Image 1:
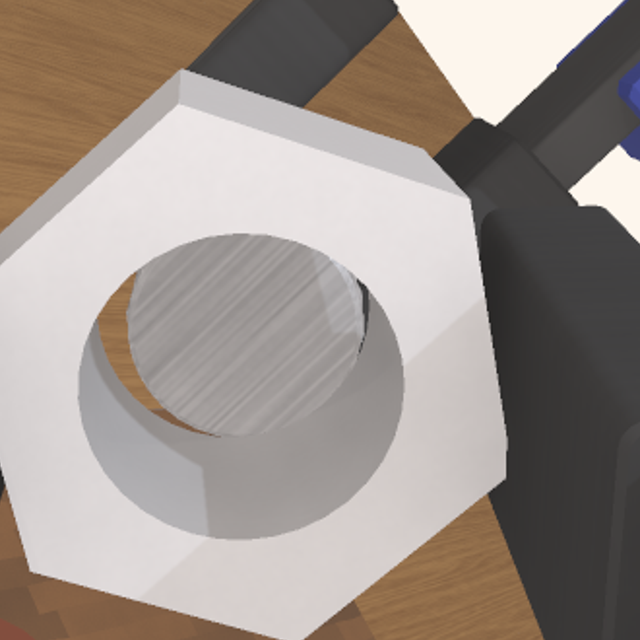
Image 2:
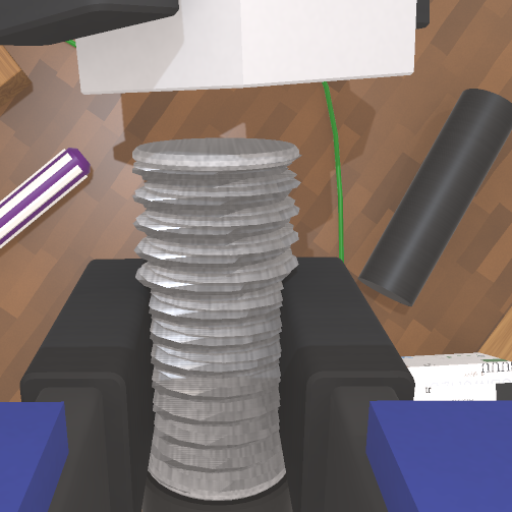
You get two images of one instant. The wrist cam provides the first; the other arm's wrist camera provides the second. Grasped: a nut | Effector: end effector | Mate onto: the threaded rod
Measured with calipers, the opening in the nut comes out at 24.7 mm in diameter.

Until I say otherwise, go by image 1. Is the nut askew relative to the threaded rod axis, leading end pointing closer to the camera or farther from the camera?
closer

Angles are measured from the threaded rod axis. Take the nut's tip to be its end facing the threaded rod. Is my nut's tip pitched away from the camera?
No.

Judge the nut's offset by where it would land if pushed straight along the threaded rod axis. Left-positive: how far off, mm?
1.0 mm

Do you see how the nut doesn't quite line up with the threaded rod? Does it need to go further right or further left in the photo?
It needs to go further right.

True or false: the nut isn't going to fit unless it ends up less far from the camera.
False

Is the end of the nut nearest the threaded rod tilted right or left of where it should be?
left

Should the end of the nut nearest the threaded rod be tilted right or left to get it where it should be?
right

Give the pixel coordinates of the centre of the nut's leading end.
[233, 310]

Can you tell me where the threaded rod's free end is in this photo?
[245, 330]

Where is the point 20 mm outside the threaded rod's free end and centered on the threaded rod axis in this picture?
[247, 399]

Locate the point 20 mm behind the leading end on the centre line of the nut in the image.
[241, 390]

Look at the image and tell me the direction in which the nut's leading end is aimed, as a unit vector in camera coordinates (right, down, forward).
[-0.04, -0.30, 0.95]

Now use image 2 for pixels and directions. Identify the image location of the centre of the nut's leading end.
[244, 82]

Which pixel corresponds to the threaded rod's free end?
[215, 145]

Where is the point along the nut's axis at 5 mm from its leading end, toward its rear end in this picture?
[243, 42]

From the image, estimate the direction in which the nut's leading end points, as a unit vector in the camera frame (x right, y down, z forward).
[0.06, 0.95, 0.31]

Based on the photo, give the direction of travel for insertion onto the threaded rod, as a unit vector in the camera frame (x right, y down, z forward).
[0.02, 0.95, 0.32]

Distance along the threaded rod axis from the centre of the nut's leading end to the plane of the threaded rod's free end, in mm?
8.3 mm

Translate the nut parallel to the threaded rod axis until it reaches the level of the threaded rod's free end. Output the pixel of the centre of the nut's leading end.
[244, 147]

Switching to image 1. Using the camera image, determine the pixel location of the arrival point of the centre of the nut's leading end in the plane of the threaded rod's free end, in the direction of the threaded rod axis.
[233, 287]

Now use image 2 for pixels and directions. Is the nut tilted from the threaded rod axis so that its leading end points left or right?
right

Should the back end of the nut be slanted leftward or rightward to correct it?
It should be slanted rightward.
